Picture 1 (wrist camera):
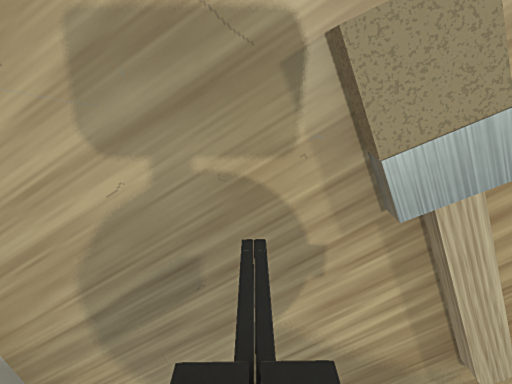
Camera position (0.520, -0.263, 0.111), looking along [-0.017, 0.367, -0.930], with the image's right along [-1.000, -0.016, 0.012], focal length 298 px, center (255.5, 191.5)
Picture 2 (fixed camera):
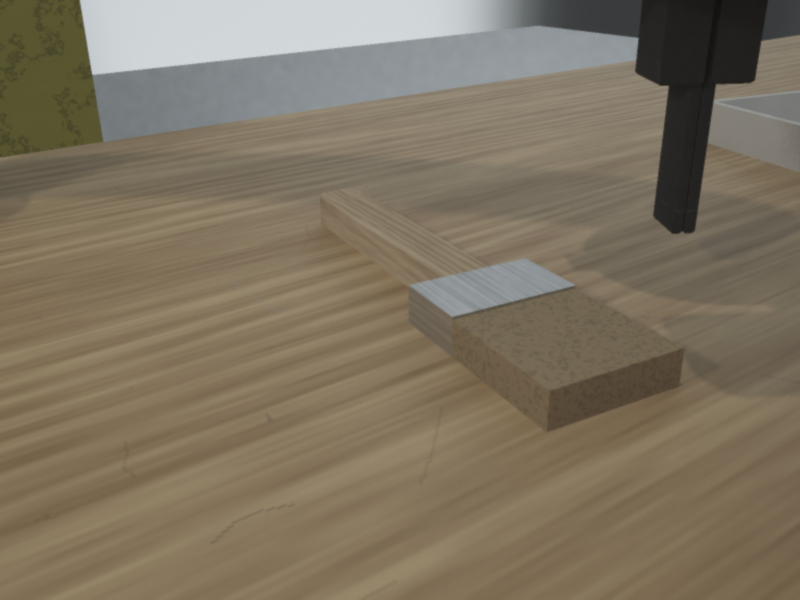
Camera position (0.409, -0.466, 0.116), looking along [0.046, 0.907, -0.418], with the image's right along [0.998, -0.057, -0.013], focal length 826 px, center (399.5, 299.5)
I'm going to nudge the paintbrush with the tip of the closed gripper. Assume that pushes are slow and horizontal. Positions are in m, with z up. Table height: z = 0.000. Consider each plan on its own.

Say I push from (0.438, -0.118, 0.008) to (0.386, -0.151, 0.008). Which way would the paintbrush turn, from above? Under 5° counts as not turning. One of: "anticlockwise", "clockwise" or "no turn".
anticlockwise

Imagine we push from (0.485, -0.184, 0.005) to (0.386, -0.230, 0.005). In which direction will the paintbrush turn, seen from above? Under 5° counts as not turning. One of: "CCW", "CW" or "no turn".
CCW

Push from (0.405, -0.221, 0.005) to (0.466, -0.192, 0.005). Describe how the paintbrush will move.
It slides, and turns clockwise by about 30° (seen from above).

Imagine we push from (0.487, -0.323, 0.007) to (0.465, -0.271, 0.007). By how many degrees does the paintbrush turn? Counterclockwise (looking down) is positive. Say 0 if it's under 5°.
0

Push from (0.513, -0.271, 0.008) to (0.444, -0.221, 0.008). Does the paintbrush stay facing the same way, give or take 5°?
No.

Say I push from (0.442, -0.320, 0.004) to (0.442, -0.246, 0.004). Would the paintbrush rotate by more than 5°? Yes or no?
Yes

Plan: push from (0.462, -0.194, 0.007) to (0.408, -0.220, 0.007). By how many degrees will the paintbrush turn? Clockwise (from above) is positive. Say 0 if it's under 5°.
-33

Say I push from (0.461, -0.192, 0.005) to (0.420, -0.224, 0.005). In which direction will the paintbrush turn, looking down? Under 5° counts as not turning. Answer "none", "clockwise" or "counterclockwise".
counterclockwise
